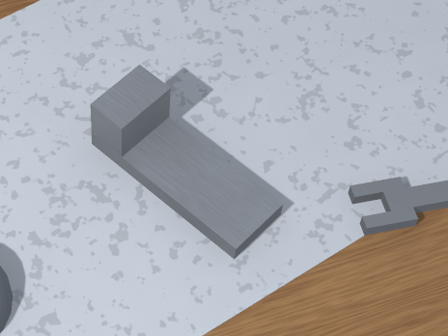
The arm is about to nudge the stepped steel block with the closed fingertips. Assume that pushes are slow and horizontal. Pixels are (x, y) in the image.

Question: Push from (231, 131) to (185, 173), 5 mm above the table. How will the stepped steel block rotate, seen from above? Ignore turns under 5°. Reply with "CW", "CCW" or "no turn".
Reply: CW
